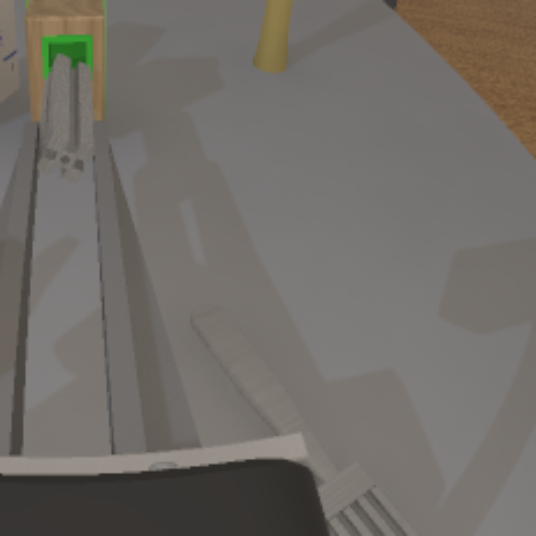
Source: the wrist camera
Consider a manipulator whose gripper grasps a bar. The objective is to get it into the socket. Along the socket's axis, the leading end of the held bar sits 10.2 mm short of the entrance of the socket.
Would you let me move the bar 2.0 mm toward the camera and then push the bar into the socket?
No. Twist the bar 26 degrees counterclockwise, as seen from its rear end. Then make that move, and slide it straight in.
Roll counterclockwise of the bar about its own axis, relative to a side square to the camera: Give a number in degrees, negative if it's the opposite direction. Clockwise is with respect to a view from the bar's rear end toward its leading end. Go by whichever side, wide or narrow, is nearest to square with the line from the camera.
-23
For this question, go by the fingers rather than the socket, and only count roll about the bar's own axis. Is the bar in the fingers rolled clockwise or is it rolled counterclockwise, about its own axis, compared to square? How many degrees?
clockwise, 26 degrees
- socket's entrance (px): (67, 59)
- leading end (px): (67, 74)
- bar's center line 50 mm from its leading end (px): (65, 140)
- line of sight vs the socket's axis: 25 degrees
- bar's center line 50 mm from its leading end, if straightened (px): (65, 140)
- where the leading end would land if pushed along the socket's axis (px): (67, 63)
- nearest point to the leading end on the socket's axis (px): (67, 70)
